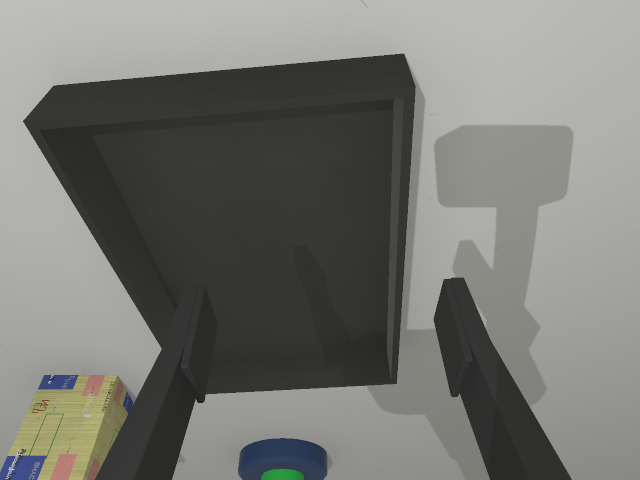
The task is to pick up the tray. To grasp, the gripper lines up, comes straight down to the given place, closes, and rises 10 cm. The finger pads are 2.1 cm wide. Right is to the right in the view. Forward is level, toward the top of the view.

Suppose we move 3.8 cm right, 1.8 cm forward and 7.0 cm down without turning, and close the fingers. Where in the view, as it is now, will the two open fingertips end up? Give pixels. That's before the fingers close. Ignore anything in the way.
[326, 135] and [505, 130]

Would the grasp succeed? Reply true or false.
true

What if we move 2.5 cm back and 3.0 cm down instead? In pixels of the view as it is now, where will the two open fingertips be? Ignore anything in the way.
[233, 283] and [412, 278]

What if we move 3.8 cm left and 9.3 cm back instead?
[163, 428] and [319, 425]

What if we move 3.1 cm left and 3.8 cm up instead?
[70, 422] and [347, 415]

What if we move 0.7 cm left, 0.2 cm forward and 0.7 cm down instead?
[192, 282] and [412, 277]

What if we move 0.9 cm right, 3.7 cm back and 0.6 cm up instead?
[251, 379] and [447, 374]

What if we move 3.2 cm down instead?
[225, 234] and [420, 229]

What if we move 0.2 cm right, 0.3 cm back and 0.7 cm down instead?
[223, 293] and [438, 288]
